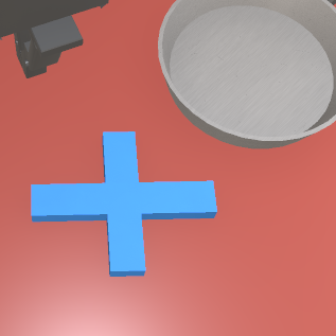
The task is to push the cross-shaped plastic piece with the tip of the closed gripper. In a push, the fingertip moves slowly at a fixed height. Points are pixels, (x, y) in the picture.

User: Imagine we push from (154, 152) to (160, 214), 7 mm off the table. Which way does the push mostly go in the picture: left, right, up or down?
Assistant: down

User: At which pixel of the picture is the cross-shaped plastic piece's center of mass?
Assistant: (122, 201)

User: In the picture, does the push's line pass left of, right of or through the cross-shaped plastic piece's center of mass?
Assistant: Right of it

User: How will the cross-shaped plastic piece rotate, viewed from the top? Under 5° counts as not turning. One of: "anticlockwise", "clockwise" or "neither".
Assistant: clockwise
